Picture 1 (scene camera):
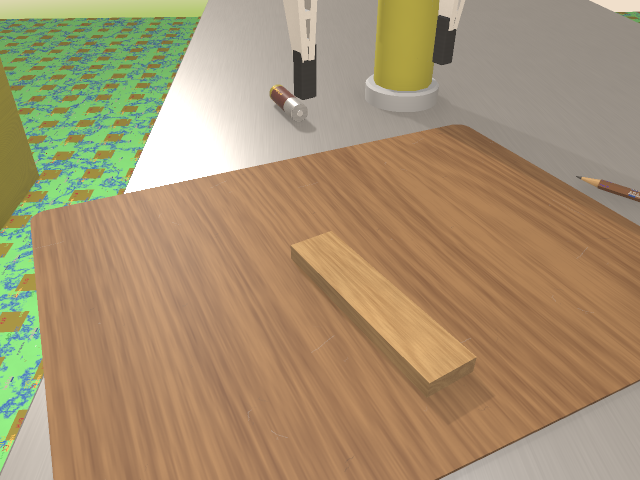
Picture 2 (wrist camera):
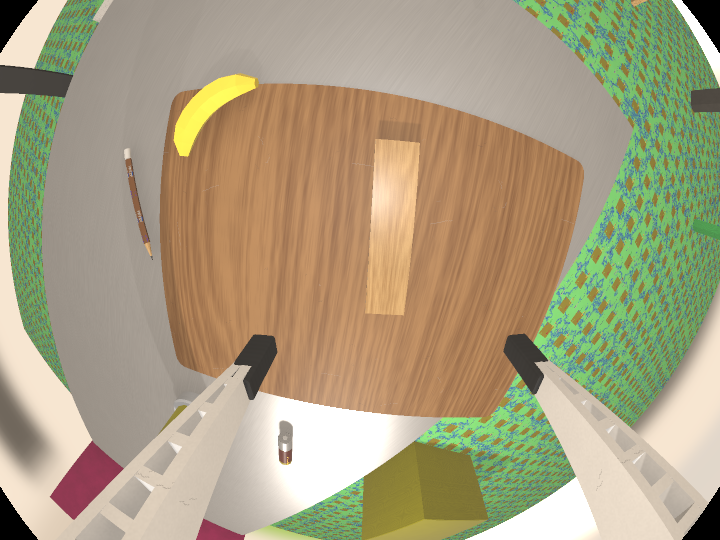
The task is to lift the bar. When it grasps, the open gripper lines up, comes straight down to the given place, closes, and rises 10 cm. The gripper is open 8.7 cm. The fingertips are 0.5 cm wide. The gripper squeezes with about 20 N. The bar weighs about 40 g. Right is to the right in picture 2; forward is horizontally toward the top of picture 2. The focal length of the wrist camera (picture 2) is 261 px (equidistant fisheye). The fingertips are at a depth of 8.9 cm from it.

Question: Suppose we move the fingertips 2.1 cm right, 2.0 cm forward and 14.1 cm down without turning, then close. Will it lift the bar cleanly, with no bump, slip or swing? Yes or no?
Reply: Yes
